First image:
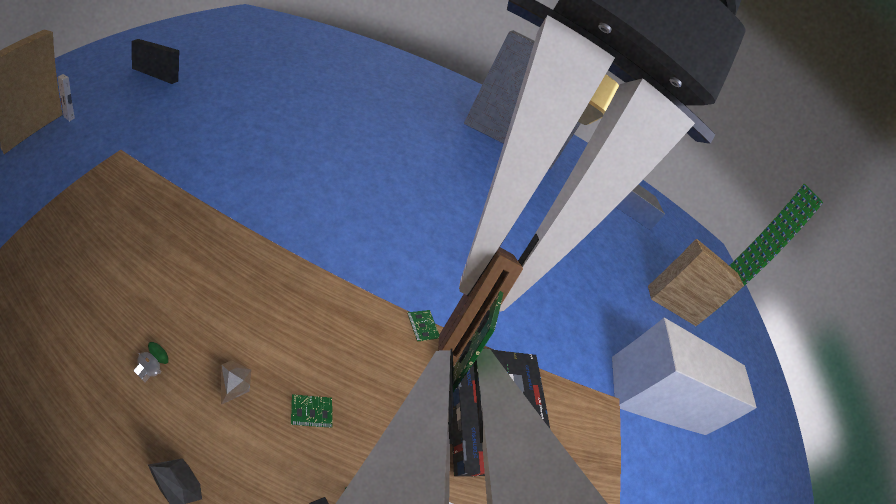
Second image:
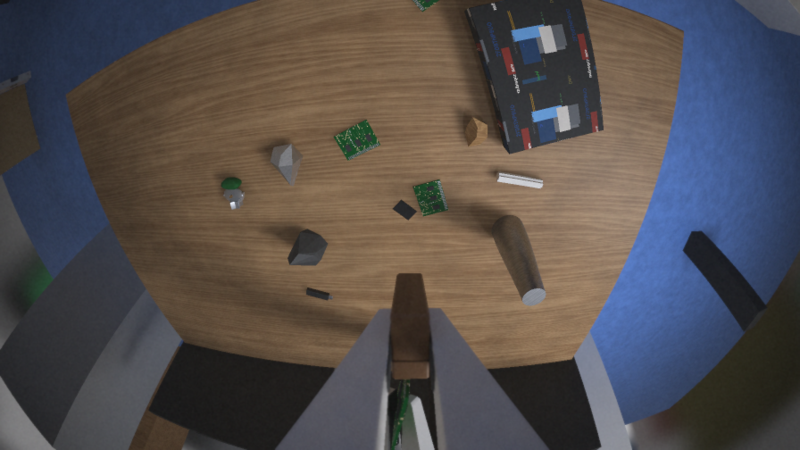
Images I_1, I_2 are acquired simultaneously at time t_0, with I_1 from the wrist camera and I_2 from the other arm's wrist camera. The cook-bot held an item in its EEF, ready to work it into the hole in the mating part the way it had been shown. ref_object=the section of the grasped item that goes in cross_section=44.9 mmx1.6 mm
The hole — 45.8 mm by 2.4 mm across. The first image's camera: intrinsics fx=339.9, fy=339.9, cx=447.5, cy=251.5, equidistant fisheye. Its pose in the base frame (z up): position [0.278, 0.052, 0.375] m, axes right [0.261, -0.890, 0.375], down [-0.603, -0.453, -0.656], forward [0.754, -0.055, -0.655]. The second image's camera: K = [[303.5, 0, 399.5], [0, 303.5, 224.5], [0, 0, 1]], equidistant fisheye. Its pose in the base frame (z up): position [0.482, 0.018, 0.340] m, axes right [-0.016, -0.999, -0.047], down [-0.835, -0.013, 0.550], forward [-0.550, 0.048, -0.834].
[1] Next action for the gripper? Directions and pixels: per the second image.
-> Swing the item's back end 11° to the right and 5° nearer to the camera, pivoting on its leading end. Move the item 0.7 mm to the right and 4.2 mm nearer to the camera. Then guide it straight in.

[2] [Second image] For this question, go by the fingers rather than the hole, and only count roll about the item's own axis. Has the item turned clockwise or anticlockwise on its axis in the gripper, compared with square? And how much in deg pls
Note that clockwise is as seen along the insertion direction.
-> clockwise, 30°

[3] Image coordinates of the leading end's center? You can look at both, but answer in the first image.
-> (474, 337)

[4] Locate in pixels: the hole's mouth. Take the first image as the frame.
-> (478, 315)

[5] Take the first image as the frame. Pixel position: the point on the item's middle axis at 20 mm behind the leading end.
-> (464, 361)

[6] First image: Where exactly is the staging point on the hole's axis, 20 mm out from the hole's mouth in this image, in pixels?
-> (481, 337)

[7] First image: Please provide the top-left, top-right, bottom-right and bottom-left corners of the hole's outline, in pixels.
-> (503, 270), (508, 272), (455, 356), (451, 354)

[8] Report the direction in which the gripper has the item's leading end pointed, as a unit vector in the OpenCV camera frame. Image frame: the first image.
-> [0.23, -0.20, 0.95]

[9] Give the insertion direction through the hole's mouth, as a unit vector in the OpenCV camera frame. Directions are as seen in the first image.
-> [0.02, -0.22, 0.97]

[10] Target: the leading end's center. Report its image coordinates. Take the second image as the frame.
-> (409, 365)

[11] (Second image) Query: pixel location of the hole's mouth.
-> (410, 343)

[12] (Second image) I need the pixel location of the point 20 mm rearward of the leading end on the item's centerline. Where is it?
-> (401, 397)

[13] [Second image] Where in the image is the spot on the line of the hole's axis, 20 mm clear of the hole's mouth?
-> (410, 382)

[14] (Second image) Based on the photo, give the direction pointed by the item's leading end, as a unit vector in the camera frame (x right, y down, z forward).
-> [0.17, -0.97, -0.16]

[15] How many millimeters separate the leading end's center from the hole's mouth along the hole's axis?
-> 13.5 mm

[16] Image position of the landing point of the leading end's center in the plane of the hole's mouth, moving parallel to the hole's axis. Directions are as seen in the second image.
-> (408, 338)

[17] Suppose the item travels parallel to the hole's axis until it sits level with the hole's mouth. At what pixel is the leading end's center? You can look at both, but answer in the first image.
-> (472, 323)

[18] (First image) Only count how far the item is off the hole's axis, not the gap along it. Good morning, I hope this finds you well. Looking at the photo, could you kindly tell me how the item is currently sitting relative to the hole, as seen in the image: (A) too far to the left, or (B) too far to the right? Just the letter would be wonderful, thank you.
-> A

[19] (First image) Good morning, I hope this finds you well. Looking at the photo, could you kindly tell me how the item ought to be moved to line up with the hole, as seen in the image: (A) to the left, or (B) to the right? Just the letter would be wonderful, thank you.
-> B
